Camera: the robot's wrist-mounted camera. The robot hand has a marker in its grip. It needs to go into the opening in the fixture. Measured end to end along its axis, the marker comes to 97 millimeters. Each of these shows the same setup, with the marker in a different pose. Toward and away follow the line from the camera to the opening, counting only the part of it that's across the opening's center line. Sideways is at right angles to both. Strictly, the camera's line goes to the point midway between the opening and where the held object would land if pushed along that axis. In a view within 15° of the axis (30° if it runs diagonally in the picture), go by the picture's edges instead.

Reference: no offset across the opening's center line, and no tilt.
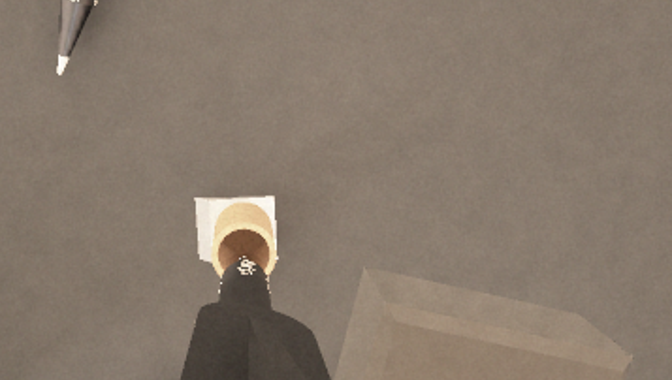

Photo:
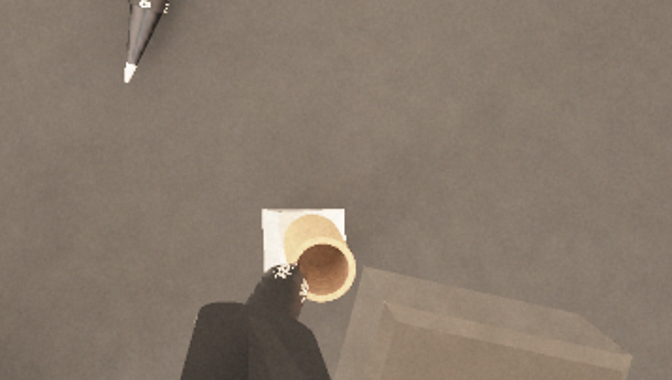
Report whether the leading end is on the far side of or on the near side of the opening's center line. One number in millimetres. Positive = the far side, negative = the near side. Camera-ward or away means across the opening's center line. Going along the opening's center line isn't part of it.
-4
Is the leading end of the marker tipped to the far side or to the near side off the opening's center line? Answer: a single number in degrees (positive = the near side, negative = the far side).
-5
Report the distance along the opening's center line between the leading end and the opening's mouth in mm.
0 mm

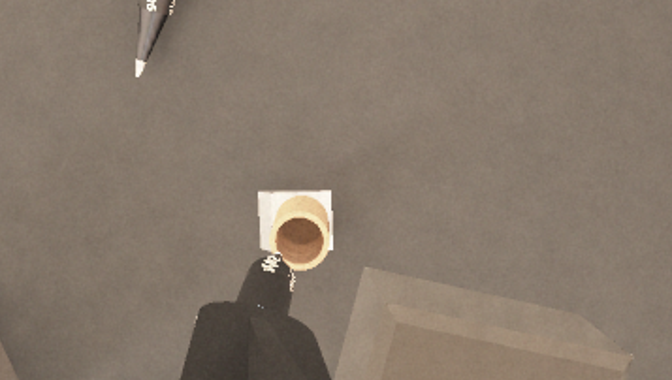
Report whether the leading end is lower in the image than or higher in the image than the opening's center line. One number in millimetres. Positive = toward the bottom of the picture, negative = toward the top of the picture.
-1
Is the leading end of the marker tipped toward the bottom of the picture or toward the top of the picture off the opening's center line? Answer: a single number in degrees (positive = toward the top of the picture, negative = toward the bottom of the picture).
2
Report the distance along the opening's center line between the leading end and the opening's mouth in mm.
Unclear from nearly end-on: roughly 3 to 27 mm. A look from the side would help.

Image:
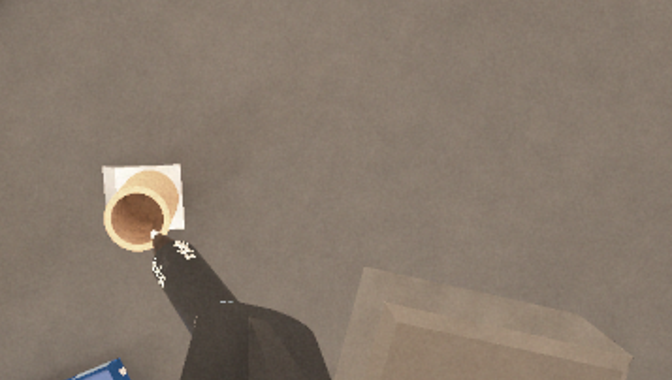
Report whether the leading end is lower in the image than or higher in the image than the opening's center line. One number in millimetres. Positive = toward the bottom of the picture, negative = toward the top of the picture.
2
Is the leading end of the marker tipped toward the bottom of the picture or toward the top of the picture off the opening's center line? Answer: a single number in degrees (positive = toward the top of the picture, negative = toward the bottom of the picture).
6
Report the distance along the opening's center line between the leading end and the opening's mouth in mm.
Unclear from nearly end-on: roughly 0 to 12 mm. A look from the side would help.

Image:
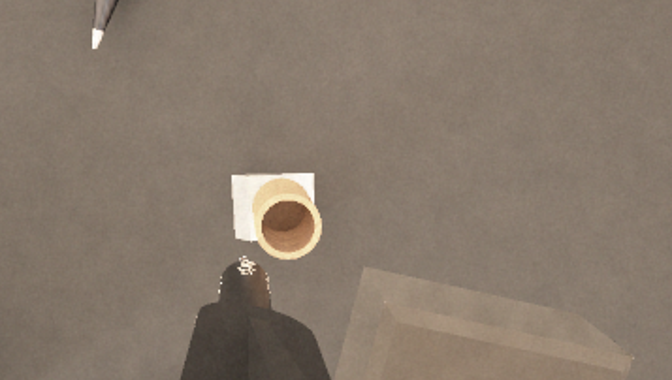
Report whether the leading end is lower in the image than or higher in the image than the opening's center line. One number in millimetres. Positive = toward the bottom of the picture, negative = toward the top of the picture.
9
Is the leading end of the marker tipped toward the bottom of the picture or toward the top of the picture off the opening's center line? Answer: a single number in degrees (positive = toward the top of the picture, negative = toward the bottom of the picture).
1
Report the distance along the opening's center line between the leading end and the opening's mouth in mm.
Unclear from nearly end-on: roughly 0 to 4 mm. A look from the side would help.

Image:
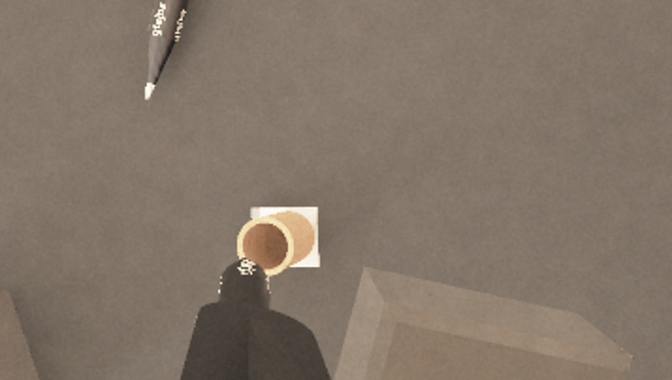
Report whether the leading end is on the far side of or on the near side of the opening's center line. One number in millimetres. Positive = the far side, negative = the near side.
-2
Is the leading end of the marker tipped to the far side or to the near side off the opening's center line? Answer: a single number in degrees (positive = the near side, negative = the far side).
-13
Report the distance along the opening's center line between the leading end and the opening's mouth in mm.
27 mm

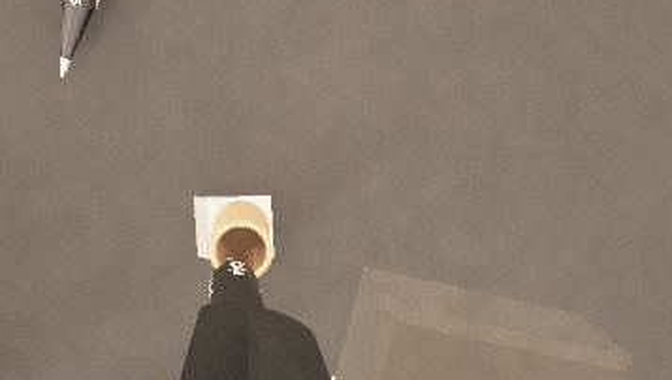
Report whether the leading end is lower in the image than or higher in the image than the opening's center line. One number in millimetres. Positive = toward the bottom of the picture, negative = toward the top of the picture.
-1
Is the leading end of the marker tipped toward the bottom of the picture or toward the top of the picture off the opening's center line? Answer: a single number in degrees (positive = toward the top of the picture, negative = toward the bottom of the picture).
0
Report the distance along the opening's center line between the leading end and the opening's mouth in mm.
Unclear from nearly end-on: roughly 0 to 14 mm. A look from the side would help.

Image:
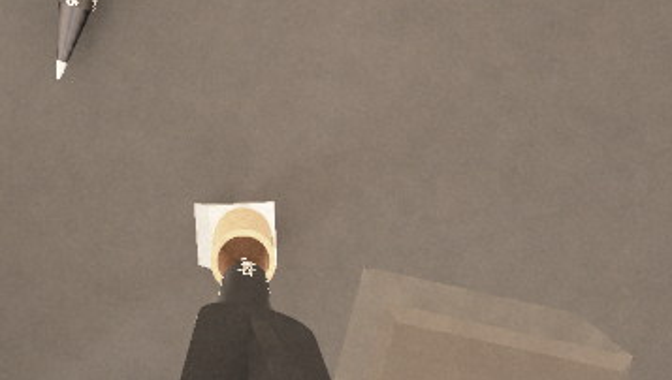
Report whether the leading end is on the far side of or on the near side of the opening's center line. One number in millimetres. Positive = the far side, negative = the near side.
-1
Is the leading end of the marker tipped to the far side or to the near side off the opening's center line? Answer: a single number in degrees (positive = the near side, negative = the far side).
0
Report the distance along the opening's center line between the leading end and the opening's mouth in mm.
3 mm
